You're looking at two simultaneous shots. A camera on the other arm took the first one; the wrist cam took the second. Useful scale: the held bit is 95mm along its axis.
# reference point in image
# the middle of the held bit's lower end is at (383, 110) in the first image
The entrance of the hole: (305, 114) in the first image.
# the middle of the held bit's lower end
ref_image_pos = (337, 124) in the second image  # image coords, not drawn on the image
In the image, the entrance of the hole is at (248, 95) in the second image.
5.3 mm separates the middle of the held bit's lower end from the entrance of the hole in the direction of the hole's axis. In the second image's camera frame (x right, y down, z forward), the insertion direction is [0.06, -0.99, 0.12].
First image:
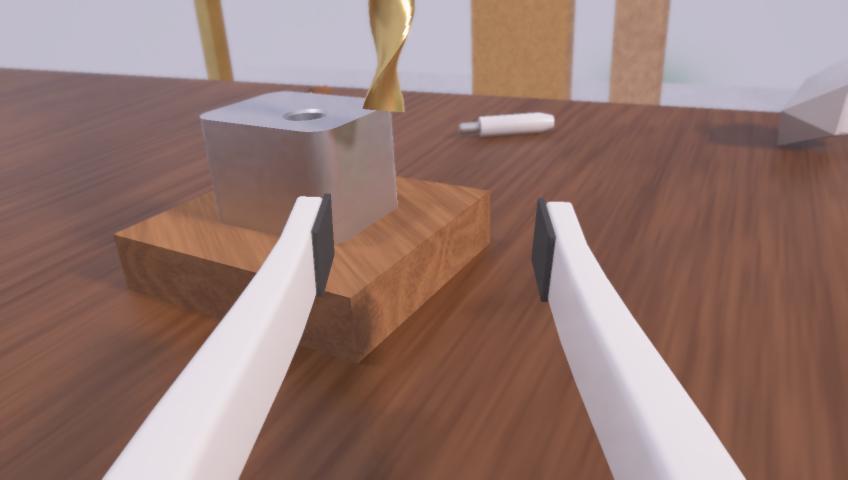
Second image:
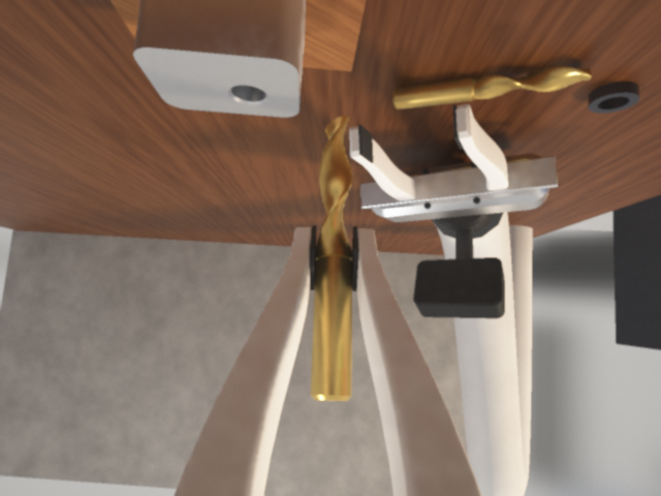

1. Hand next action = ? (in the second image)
Tilt the held bit's tail end 14° away from the camera, pivoting on its leading end. Move the held bit 32.1 mm left and 3.7 mm toward the camera. Then guide it straight in.
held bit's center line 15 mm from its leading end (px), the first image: (388, 50)
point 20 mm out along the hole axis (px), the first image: (296, 44)
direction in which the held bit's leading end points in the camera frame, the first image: [-0.09, 0.97, 0.24]
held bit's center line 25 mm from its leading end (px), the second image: (335, 184)
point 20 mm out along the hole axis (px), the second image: (243, 150)
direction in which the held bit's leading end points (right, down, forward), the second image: [0.03, -0.94, 0.35]
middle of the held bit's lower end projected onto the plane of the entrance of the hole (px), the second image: (337, 110)
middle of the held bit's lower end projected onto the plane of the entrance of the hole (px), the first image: (385, 129)
